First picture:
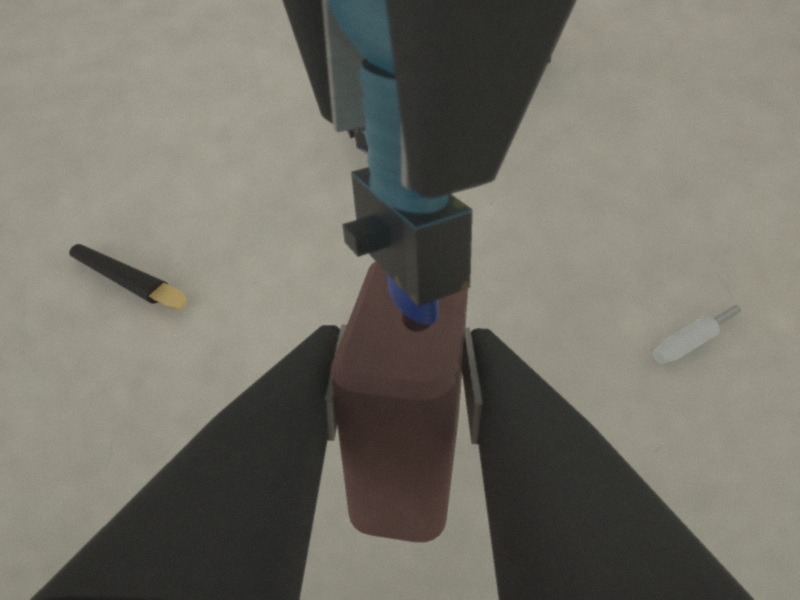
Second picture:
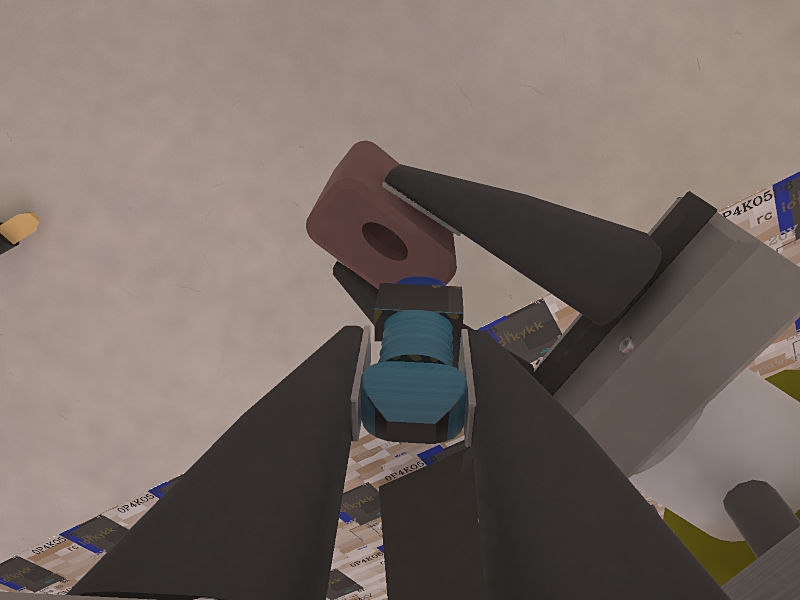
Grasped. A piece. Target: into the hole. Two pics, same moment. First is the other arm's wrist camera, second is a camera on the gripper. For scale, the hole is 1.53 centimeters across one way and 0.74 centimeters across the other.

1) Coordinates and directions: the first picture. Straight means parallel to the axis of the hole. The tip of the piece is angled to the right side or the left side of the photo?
It is angled to the right side.
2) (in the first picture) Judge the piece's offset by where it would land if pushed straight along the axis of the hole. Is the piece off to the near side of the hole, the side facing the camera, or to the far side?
near
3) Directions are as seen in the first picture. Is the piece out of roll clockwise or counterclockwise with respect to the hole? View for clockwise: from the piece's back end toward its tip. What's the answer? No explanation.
counterclockwise
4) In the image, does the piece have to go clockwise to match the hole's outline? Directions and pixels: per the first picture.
Yes.
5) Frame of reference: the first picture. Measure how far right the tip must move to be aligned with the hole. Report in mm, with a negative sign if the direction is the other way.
+1.5
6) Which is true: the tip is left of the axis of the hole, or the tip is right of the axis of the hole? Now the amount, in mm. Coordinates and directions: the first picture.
left, 1.5 mm
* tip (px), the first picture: [412, 302]
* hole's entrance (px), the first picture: [420, 306]
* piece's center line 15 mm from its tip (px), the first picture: [409, 224]
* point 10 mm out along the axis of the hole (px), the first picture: [421, 264]
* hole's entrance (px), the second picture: [385, 241]
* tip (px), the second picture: [421, 285]
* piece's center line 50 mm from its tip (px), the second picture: [412, 411]
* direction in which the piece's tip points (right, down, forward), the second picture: [0.07, -0.49, 0.87]
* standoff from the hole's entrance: 10.9 mm
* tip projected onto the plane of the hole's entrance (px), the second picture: [421, 268]
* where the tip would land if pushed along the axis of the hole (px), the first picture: [412, 350]
